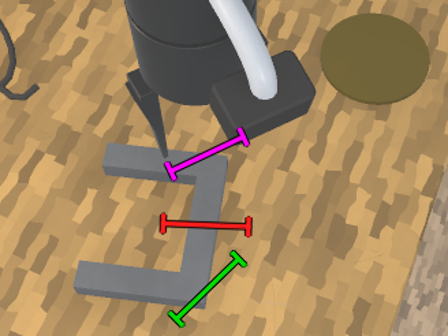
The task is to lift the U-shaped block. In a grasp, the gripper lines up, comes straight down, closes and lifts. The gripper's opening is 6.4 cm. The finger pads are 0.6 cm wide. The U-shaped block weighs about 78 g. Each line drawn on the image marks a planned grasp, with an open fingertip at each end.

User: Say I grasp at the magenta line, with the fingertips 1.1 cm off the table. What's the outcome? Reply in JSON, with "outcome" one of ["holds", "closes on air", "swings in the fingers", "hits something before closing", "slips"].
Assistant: {"outcome": "hits something before closing"}
